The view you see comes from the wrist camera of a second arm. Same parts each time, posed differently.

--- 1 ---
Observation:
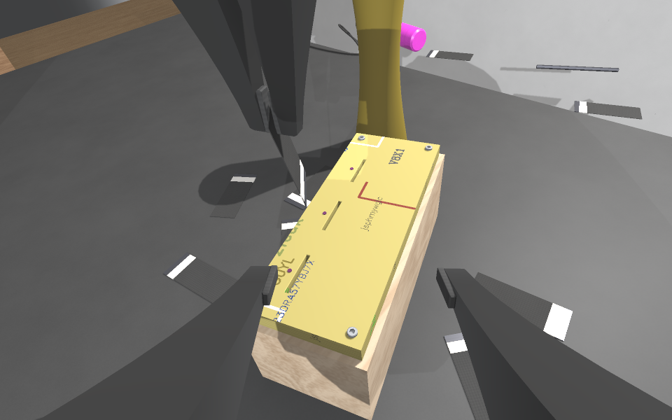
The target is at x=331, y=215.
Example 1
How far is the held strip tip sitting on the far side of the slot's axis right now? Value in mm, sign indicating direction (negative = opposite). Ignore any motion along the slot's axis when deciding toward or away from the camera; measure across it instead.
+4

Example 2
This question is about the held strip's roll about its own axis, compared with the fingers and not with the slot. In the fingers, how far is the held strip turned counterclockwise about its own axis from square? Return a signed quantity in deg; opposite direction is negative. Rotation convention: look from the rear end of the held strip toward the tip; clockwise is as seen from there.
+25

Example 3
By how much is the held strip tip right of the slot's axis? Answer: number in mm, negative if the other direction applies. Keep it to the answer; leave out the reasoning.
-11

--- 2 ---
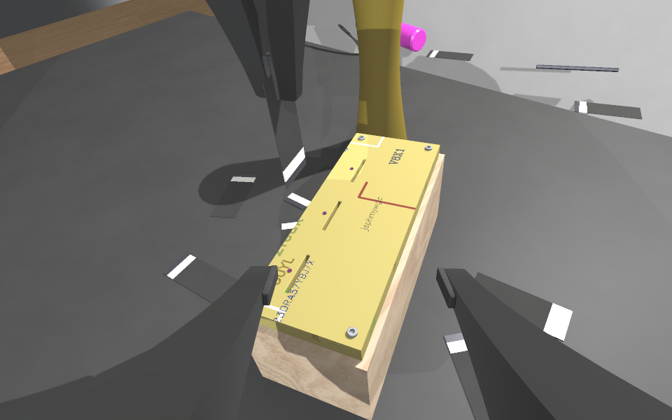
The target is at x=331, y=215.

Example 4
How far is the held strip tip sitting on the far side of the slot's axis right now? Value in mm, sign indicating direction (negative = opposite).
+10

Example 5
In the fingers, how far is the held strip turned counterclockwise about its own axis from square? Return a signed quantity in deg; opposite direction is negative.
0

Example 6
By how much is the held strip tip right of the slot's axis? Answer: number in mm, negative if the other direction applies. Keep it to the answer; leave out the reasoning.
-14

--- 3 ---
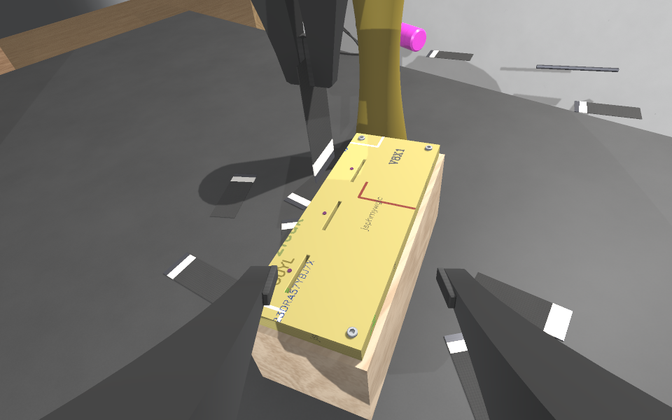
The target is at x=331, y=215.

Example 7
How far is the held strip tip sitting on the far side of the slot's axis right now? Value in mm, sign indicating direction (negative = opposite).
0

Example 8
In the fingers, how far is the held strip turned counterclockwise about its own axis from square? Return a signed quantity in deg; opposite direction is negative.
0

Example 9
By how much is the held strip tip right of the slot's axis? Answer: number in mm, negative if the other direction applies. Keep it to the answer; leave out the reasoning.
0

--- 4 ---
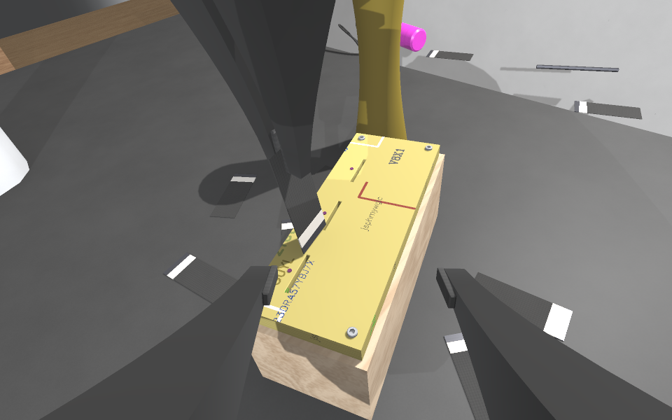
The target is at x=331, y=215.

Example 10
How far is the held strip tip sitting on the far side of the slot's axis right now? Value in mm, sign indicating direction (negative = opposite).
-15

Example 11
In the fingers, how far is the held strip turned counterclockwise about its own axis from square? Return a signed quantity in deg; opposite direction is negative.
+14

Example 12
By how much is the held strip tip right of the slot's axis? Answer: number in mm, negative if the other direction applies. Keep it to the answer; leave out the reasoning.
-10

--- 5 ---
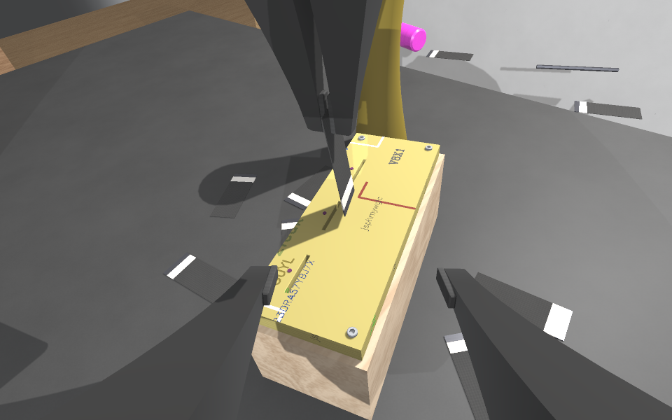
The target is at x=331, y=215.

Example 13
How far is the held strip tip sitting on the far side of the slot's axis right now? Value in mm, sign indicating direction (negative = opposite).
+2

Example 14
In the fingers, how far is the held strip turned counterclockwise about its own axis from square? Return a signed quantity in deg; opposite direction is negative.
+8

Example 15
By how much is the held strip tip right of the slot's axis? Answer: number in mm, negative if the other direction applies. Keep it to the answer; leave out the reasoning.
+10

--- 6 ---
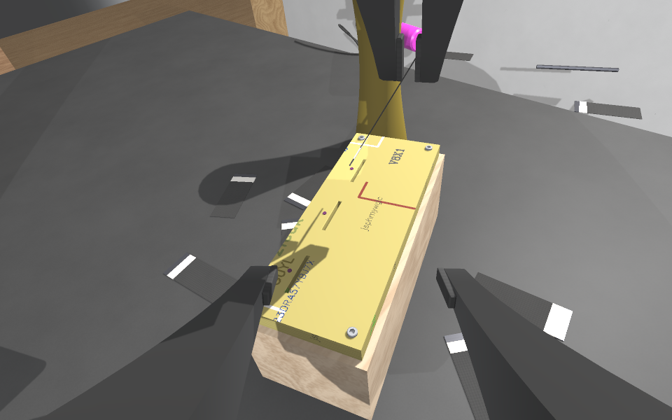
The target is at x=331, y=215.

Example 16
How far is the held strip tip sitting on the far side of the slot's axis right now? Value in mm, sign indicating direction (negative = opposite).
+7

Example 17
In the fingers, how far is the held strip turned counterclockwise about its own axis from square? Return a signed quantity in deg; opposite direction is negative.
+5

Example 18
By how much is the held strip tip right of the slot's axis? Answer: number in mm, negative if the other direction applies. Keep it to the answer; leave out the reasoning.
+14

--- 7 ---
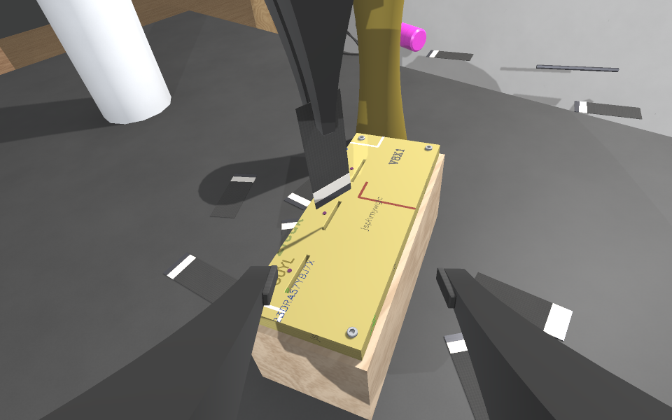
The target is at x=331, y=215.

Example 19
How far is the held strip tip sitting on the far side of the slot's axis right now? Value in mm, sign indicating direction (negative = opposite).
-5

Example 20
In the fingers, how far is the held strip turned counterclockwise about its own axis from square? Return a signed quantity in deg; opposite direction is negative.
+13

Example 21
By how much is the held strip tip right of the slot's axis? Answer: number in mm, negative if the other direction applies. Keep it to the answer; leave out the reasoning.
+2
